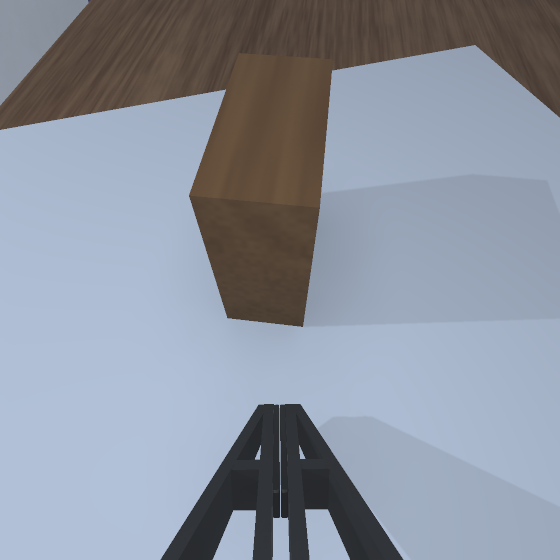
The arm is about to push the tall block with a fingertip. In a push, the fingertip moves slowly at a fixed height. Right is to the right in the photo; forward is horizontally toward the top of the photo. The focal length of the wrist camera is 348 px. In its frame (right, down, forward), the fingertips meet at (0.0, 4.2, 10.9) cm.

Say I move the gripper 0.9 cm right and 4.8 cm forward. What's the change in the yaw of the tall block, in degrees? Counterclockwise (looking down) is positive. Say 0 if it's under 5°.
10
